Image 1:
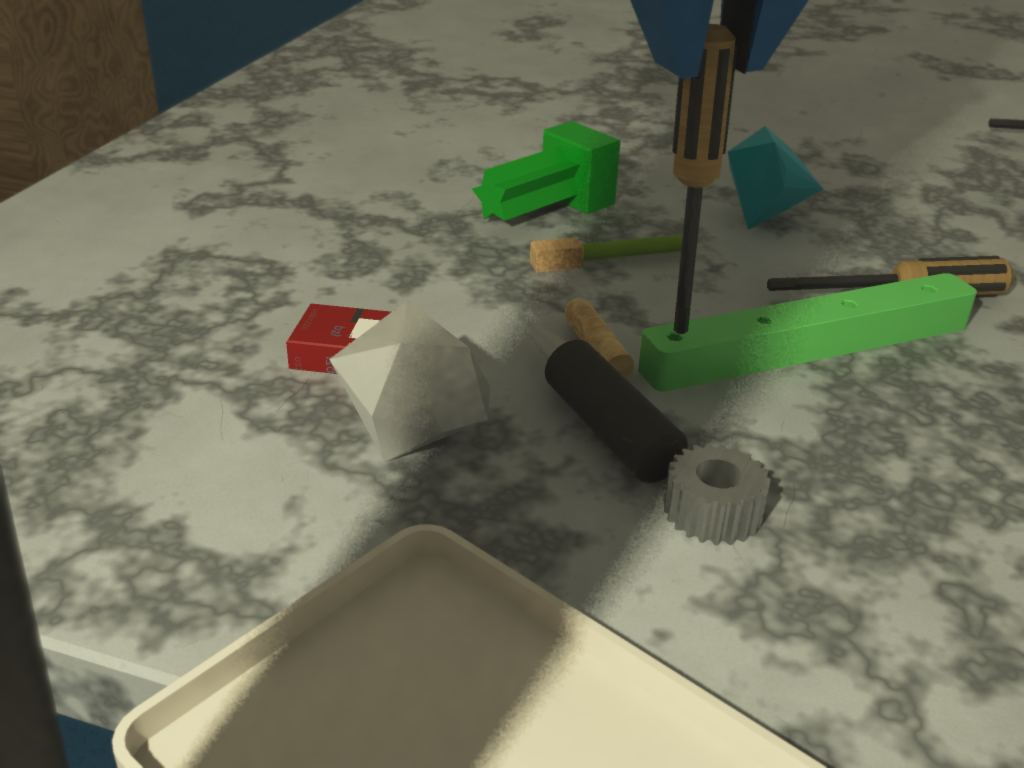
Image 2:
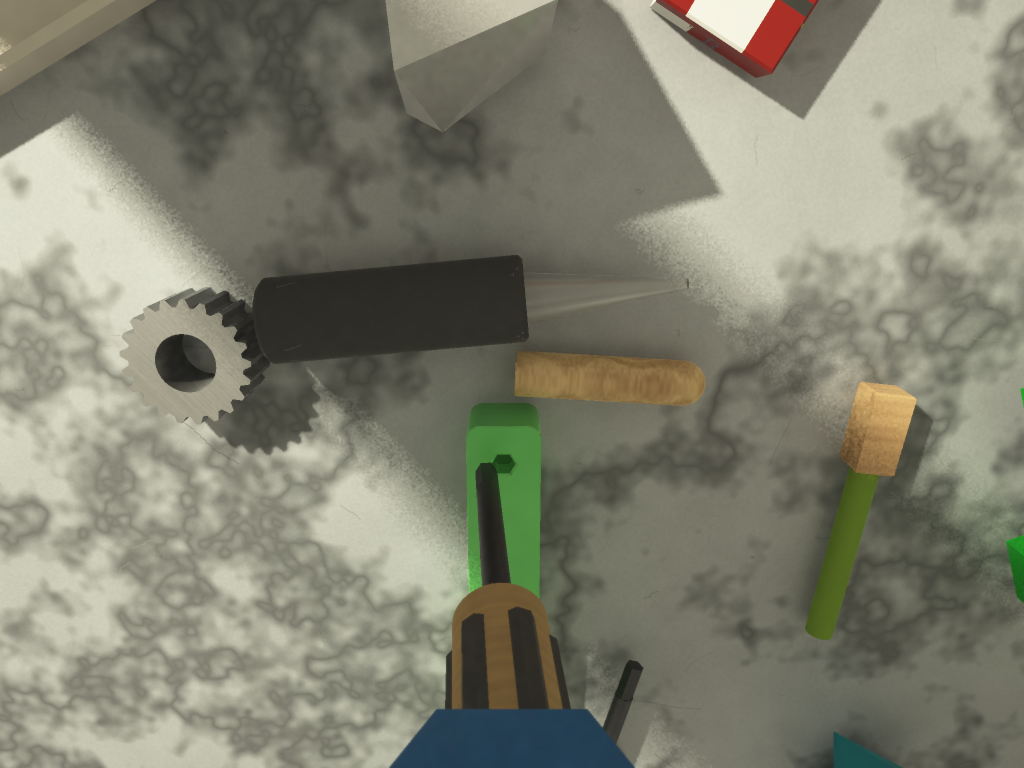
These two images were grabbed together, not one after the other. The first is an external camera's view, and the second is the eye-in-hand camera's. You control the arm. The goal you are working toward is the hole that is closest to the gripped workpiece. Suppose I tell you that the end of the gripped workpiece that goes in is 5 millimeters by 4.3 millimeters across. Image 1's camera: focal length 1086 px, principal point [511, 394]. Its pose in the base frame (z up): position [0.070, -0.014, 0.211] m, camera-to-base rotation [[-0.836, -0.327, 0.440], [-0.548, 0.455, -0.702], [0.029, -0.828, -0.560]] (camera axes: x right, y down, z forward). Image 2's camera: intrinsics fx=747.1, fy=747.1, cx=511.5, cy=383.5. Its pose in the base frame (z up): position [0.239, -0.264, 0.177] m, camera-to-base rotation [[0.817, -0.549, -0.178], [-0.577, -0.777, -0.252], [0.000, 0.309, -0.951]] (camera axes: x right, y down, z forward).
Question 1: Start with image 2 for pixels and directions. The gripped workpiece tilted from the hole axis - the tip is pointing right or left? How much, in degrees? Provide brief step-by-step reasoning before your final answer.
Tip at [486, 470]
50 mm back along its center line: [497, 600]
If it were straight, that would be at [476, 598]
The difference has a component of 21.7 px right
At about 6.07 px/mm, that's 21.7 / 6.07 = 3.6 mm
Its back end leans asin(3.6 / 50) = 4° that way, so its tip points left
Final answer: Left, 4°
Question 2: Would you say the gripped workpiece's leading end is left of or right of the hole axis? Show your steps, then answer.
Tip at [486, 470], hole at [503, 464]
Gap along the axis ≈ 4.3 mm
Pushed straight in, it lands at [486, 463]
Its miss has a component of 16.8 px left
Scale that way ≈ 4.28 px/mm
Offset = 16.8 / 4.28 = 3.9 mm
Final answer: Left
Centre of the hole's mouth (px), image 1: [674, 336]
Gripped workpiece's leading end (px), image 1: [680, 331]
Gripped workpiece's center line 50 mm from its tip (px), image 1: [694, 192]
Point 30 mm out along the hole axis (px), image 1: [685, 259]
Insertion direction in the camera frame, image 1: [-0.03, 0.83, 0.56]
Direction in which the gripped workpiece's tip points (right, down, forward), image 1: [-0.01, 0.87, 0.50]
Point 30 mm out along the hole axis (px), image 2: [501, 527]
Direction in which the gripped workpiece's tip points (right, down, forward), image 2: [-0.07, -0.32, 0.95]
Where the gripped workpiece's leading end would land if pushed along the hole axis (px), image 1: [679, 342]
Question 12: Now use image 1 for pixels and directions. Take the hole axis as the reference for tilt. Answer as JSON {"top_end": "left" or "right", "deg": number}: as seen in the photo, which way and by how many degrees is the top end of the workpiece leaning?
{"top_end": "left", "deg": 2}
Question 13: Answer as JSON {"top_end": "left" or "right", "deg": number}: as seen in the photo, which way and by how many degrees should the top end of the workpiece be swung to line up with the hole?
{"top_end": "right", "deg": 2}
